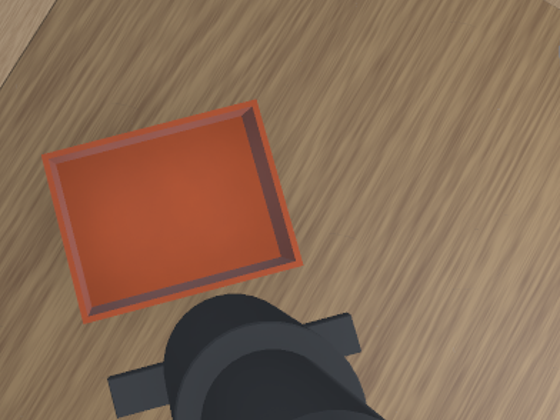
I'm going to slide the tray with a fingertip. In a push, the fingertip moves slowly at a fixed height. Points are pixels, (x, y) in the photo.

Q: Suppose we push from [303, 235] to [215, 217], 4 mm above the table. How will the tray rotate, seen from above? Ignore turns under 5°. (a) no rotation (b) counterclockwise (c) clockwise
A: a
